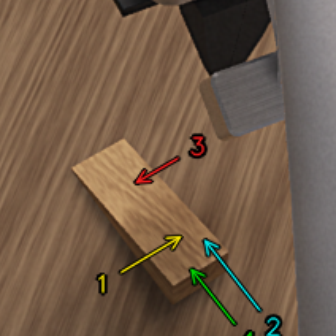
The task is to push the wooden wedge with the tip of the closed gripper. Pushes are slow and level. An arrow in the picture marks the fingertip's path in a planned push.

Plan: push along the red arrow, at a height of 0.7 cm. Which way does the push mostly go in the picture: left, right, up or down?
left

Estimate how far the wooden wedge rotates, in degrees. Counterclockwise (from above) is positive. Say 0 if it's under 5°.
17
